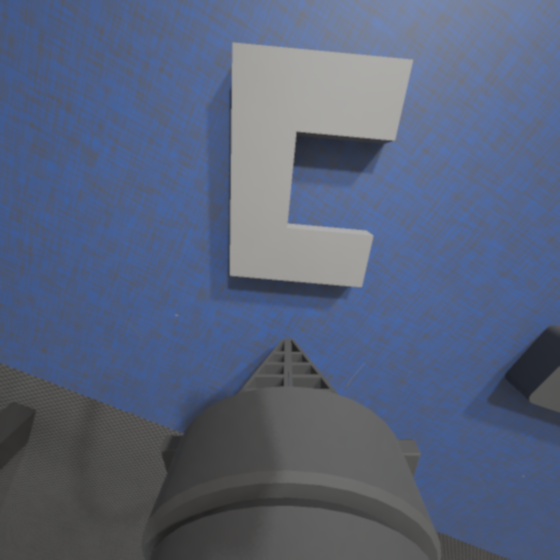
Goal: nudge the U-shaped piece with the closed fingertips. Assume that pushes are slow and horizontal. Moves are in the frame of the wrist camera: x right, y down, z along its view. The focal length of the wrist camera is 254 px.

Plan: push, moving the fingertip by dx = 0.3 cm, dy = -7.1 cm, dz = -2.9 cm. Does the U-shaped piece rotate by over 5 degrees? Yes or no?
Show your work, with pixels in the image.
The push goes from (287, 344) to (294, 223).
In the image, it goes mostly up.
The center of mass is at (296, 183).
The push's line passes through the center of mass.
Pushing up, through the center of mass, slides it with almost no turn.
Answer: No

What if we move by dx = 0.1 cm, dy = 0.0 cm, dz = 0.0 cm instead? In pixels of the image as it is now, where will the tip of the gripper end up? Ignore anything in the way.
(289, 344)
